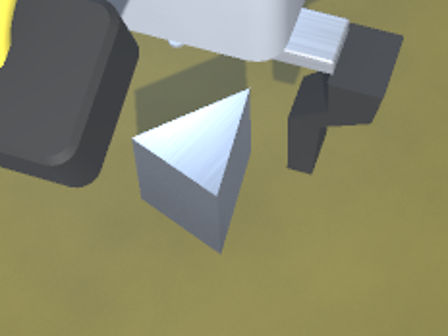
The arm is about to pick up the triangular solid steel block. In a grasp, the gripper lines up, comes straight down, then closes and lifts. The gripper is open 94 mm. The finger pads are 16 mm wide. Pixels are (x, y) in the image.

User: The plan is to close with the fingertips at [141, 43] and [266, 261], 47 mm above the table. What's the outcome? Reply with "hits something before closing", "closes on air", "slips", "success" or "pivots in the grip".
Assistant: closes on air
